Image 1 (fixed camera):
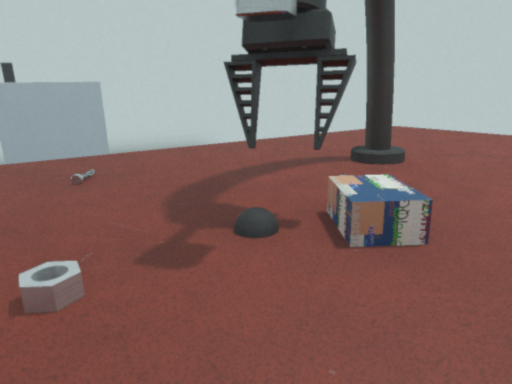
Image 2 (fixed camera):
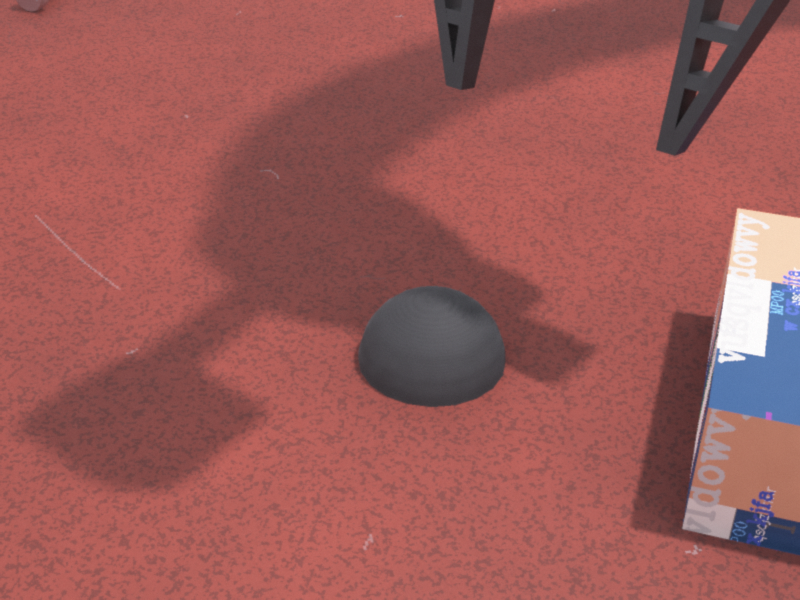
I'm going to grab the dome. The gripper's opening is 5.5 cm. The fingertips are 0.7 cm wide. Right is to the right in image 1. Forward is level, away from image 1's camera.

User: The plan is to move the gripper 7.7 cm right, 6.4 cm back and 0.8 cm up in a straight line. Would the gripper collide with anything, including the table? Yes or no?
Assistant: No
